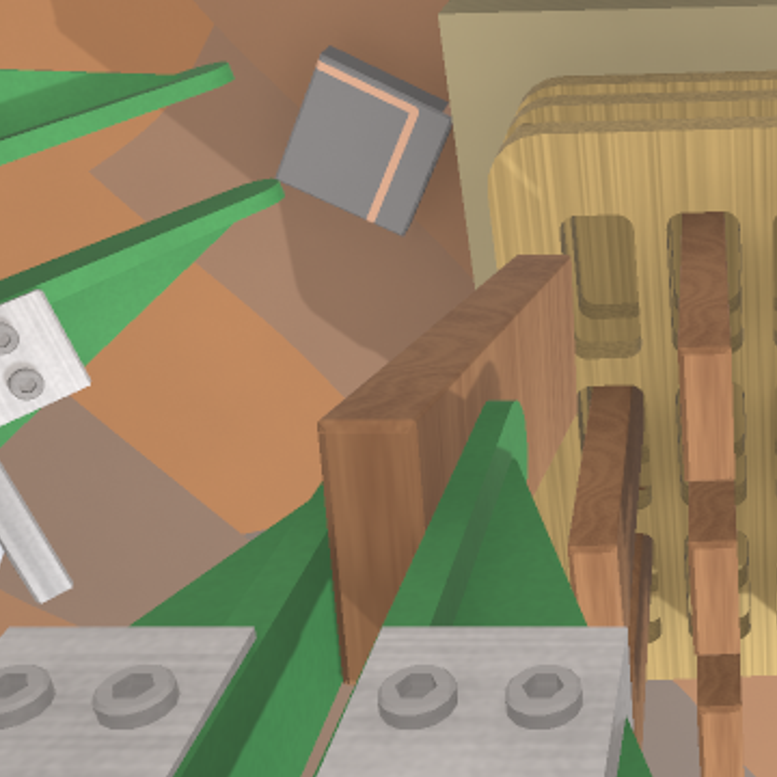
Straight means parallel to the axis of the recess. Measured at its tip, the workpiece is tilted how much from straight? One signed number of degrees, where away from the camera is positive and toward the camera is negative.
+12°

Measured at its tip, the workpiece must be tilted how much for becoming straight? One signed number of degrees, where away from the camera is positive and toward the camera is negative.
-12°

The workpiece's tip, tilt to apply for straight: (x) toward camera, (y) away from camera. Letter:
x

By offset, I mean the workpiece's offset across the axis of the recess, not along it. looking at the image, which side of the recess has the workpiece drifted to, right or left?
left

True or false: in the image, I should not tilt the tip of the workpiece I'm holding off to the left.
False

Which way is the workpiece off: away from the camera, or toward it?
toward
